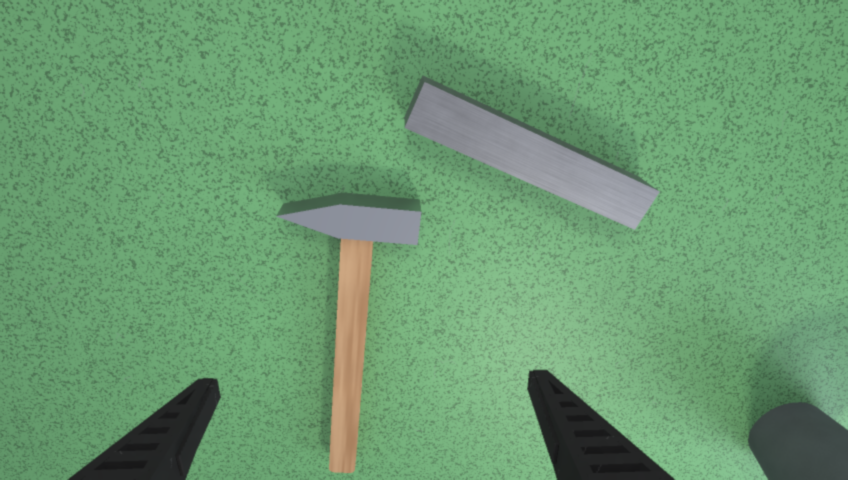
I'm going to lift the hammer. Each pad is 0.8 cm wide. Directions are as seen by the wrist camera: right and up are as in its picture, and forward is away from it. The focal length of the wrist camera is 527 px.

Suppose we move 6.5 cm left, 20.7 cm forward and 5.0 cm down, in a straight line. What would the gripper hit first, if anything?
The table

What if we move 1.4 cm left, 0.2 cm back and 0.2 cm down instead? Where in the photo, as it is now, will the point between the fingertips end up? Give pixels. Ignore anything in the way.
(332, 391)

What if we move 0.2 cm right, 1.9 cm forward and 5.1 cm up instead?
(386, 228)
